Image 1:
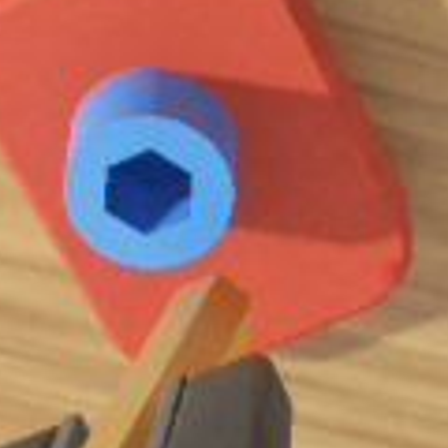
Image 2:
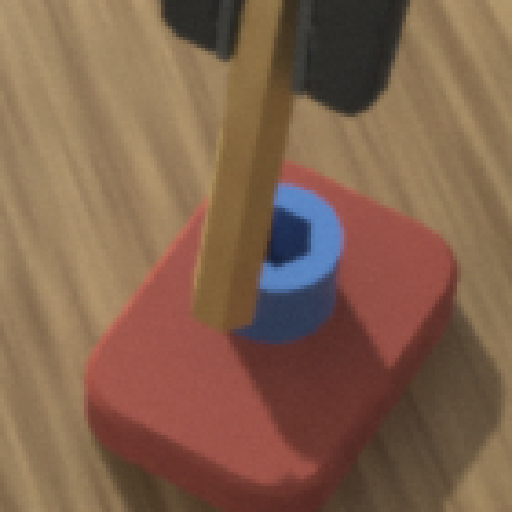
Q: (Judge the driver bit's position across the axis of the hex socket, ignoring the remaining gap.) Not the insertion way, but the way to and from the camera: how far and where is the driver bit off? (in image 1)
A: 10 mm too far from the camera
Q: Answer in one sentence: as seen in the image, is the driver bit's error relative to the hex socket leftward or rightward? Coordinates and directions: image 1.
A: Its error is rightward.
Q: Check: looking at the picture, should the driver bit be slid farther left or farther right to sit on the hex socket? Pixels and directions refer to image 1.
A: Farther left
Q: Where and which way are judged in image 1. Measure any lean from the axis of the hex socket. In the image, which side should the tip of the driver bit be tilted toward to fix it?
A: Left
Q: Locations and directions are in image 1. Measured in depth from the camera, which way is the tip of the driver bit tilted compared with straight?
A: Away from the camera
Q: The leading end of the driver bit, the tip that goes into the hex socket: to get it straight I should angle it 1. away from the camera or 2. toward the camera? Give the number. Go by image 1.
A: 2
